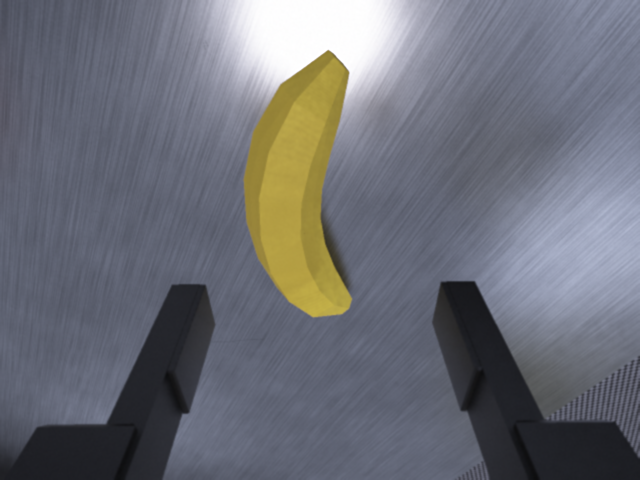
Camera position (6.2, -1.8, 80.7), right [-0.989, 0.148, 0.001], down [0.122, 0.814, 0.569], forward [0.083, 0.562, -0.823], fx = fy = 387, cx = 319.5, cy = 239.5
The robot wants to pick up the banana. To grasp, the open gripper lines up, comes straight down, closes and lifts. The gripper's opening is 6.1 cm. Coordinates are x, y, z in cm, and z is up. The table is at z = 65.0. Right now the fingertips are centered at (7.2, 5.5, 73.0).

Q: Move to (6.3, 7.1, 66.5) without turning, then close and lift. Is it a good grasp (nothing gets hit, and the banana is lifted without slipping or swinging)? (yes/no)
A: no
